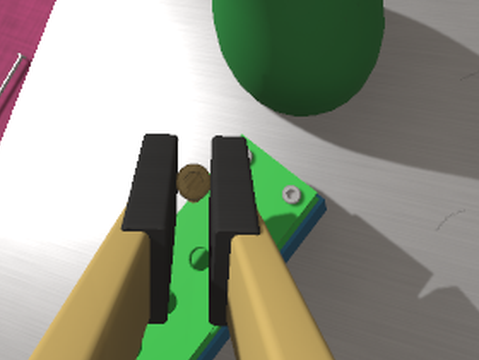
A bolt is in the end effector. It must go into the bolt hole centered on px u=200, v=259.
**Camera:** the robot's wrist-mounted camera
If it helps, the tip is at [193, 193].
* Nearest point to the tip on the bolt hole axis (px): [194, 258]

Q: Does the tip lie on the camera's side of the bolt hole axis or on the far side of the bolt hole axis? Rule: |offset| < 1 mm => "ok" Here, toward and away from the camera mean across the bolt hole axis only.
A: Far side

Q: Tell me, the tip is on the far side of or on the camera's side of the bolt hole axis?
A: Far side
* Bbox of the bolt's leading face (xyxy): [184, 184, 202, 203]
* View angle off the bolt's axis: 7°
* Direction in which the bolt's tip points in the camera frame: [-0.02, 0.35, 0.94]

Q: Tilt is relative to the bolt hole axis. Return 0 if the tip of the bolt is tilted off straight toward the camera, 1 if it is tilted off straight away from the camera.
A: 1

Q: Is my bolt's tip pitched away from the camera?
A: Yes.
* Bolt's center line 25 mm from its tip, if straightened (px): [168, 179]
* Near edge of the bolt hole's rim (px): [210, 262]
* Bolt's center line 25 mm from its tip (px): [193, 181]
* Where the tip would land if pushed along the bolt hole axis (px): [199, 196]
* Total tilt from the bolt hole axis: 15°
